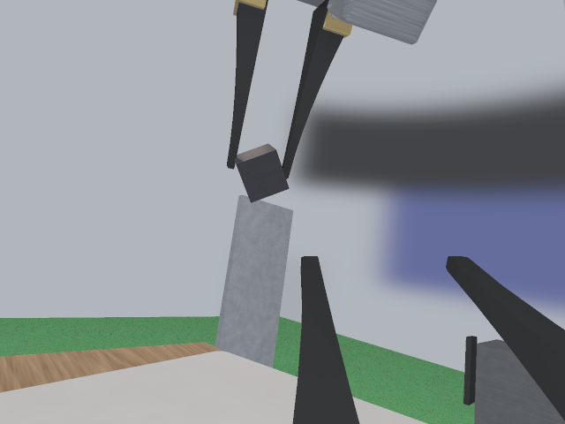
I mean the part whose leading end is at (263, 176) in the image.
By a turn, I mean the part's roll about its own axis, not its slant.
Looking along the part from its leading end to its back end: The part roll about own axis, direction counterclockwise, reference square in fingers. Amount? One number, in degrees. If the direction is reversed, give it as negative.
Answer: 31.6

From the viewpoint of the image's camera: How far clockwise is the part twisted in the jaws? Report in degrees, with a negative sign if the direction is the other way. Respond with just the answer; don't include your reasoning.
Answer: -31.6

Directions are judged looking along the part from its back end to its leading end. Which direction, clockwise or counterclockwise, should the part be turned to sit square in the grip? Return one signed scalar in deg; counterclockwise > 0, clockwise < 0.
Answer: 31.6

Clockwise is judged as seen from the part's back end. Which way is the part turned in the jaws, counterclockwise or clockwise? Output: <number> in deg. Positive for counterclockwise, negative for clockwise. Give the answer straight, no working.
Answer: -31.6

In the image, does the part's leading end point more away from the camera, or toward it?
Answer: toward
